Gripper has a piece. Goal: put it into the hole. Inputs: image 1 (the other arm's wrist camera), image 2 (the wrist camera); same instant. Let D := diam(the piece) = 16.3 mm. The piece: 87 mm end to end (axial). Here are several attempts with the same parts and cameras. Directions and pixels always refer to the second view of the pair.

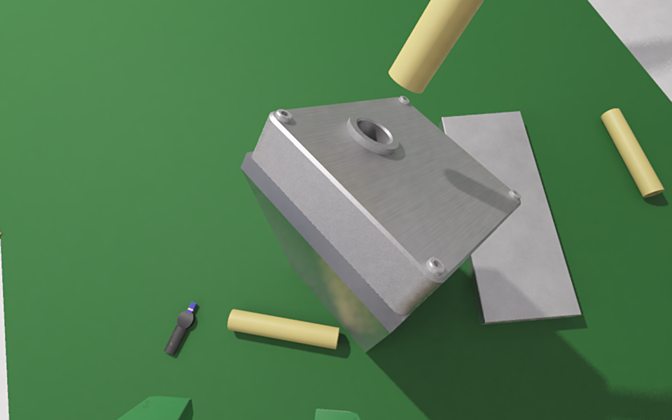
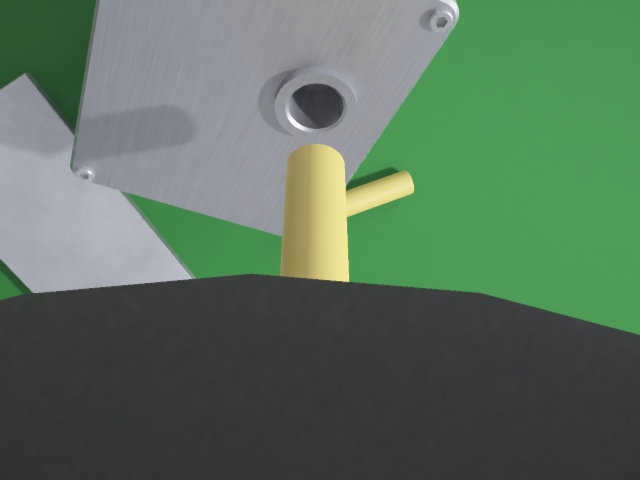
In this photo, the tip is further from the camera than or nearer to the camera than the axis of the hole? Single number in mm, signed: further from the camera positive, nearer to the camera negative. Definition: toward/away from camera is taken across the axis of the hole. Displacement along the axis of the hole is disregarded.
0.0
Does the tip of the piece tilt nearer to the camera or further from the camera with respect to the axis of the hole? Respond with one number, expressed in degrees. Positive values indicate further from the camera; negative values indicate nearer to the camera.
0

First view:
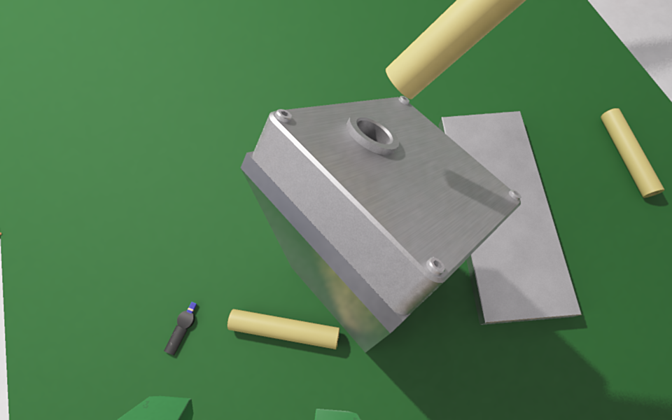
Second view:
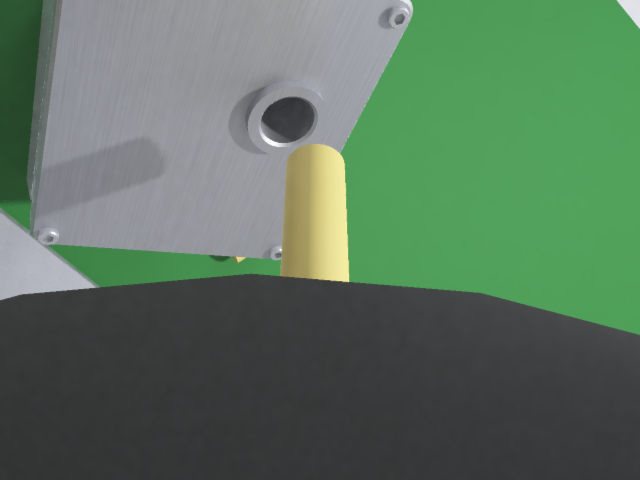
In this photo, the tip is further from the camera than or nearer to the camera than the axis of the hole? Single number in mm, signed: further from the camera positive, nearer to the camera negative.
-1.9

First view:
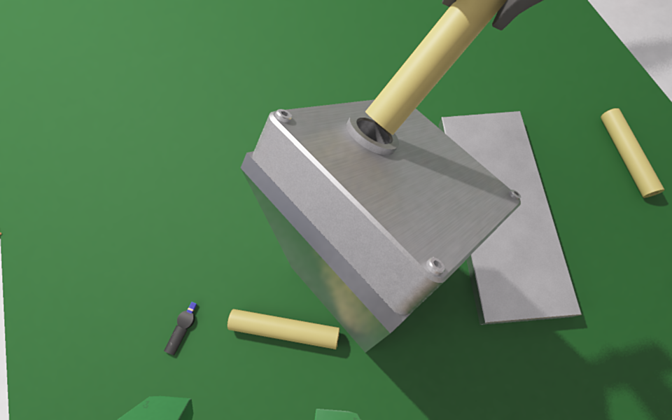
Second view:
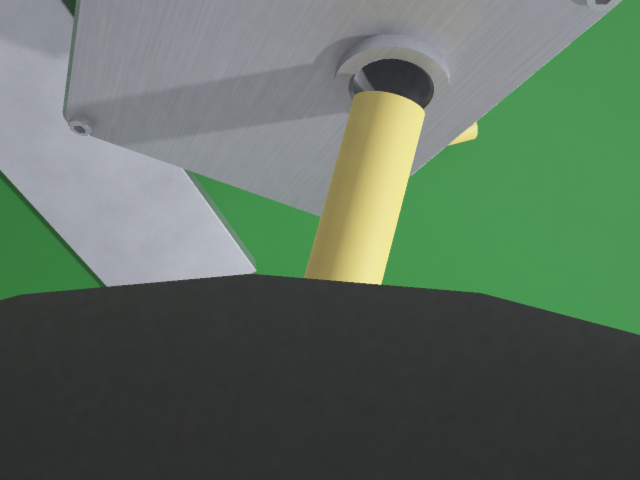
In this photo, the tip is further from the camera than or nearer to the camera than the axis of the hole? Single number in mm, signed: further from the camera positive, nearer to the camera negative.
1.9
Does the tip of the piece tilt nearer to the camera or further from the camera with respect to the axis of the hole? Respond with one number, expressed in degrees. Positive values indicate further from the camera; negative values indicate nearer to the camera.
-20
